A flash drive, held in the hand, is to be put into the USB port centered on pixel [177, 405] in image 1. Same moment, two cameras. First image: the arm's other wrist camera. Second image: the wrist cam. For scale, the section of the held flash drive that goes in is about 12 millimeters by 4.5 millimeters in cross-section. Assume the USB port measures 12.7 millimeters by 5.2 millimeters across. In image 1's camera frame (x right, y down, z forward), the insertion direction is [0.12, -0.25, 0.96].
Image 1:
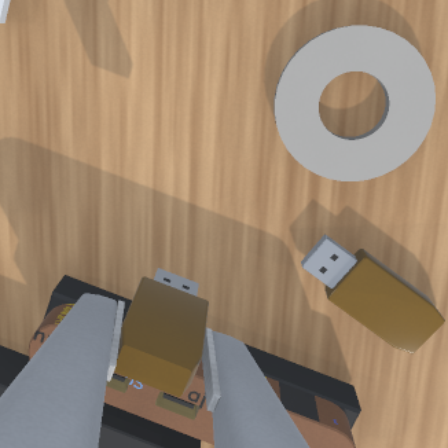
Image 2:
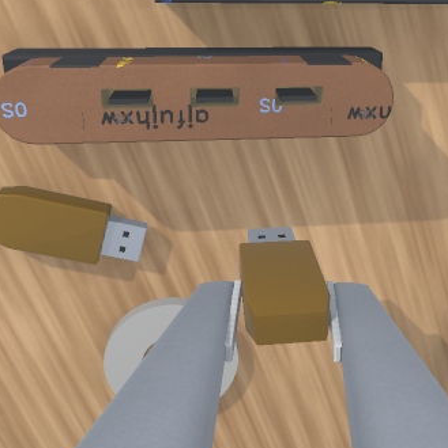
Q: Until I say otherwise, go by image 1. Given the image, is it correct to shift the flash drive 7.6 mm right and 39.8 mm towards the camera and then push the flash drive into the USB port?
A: No. That move goes the wrong way. Move the flash drive 7.6 mm right and 39.8 mm away from the camera. Then push it straight in.
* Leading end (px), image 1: (175, 282)
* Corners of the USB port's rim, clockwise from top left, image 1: (160, 390), (200, 406), (194, 420), (154, 404)
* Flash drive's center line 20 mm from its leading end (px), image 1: (166, 315)
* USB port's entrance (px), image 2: (215, 97)
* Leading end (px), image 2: (269, 235)
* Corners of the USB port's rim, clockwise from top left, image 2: (189, 87), (239, 87), (239, 106), (190, 107)
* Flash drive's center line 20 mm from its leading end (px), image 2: (278, 270)
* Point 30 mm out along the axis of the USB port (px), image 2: (217, 127)
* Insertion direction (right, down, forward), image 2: [-0.13, -0.30, 0.94]
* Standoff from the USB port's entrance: 2.9 mm
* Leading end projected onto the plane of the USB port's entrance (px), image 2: (268, 230)
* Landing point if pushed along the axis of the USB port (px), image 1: (177, 278)
